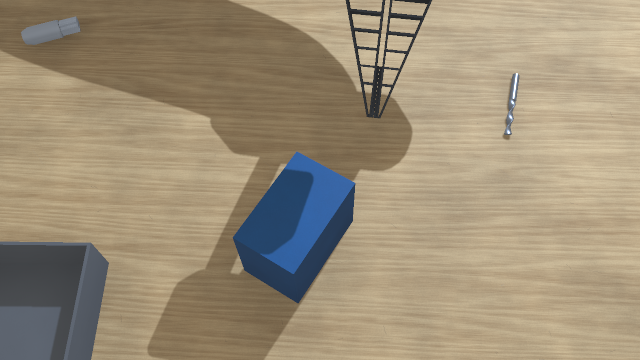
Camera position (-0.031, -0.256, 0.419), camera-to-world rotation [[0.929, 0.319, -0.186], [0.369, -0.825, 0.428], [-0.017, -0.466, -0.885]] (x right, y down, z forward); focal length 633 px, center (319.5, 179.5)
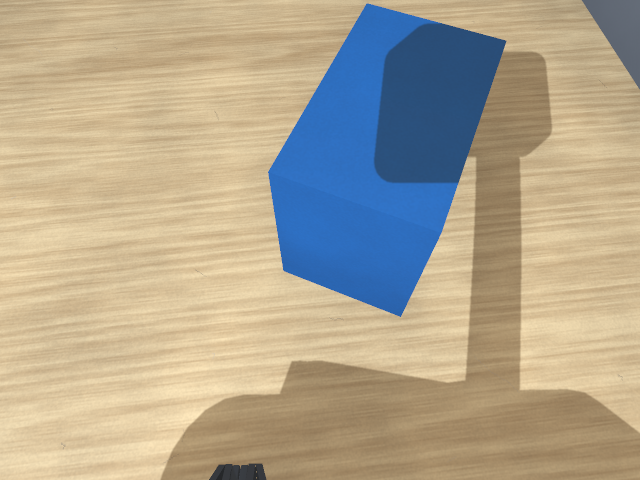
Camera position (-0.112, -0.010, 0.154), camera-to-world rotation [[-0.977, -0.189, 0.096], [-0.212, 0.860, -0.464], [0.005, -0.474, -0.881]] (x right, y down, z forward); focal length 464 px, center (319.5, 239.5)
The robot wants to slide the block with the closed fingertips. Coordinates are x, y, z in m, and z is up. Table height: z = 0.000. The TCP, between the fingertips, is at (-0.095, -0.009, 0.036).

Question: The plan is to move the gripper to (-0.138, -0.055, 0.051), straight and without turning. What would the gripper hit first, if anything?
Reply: Nothing
